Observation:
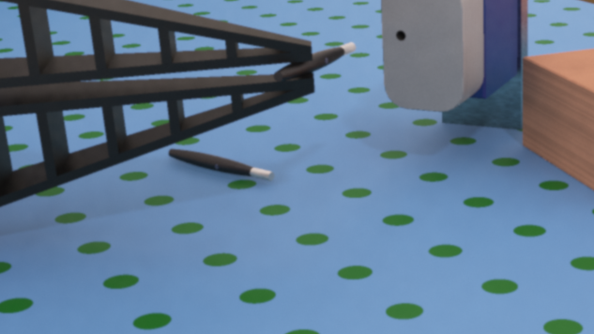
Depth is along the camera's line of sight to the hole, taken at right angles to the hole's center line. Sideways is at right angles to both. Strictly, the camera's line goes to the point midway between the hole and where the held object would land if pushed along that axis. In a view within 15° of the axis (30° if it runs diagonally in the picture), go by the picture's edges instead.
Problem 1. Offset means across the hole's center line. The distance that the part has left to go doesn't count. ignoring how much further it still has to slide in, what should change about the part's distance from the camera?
make it closer

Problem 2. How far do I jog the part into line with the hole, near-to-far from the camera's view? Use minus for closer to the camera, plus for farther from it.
-9.2 mm

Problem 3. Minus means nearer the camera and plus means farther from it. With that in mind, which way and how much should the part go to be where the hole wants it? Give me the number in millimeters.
-9.2 mm

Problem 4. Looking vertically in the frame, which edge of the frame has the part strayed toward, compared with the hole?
The top edge

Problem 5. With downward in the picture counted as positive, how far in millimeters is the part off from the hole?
-4.8 mm

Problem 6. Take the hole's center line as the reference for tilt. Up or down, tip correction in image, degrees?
Up 3°

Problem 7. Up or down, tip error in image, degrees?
Down 3°

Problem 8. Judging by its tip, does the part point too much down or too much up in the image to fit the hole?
down
